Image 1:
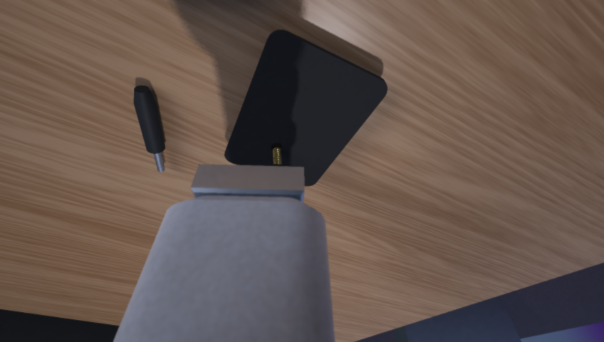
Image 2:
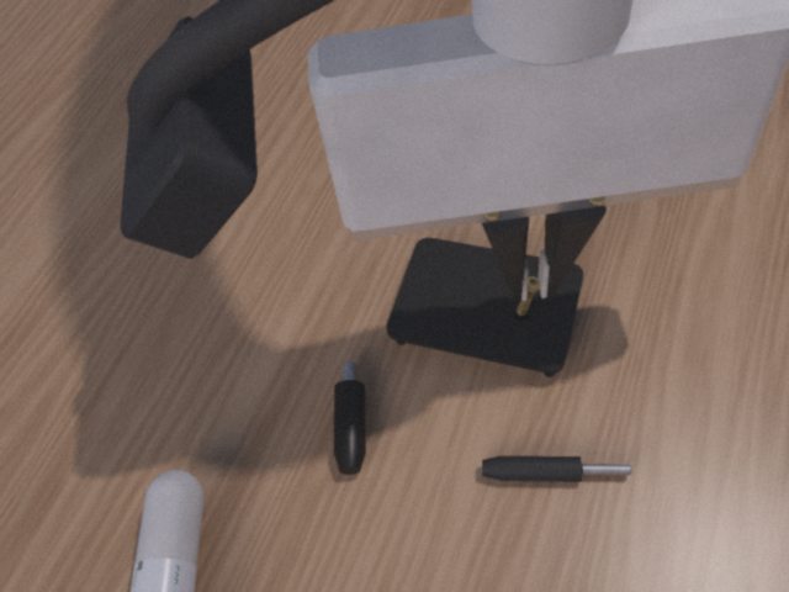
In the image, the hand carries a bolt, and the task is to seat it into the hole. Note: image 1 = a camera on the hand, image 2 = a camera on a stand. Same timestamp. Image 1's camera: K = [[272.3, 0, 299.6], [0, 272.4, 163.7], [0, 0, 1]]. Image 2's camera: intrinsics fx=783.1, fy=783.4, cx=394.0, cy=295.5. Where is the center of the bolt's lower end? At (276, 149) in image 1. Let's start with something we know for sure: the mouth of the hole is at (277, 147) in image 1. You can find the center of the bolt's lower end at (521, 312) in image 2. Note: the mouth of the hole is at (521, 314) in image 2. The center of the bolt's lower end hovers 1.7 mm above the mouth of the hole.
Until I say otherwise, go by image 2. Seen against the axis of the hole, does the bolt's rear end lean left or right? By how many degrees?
Right, 12°
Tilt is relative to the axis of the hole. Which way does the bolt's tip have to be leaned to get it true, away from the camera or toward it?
Away
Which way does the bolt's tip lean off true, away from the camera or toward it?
Toward
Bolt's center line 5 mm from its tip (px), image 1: (277, 158)
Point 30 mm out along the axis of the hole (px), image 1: (271, 194)
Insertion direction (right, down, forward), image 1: [0.02, -0.71, 0.70]
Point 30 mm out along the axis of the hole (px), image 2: (523, 271)
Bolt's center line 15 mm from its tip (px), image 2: (530, 287)
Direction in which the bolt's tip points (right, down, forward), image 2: [-0.13, 0.66, 0.74]
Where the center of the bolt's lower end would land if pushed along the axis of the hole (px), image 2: (521, 314)
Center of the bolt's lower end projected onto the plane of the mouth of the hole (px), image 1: (277, 147)
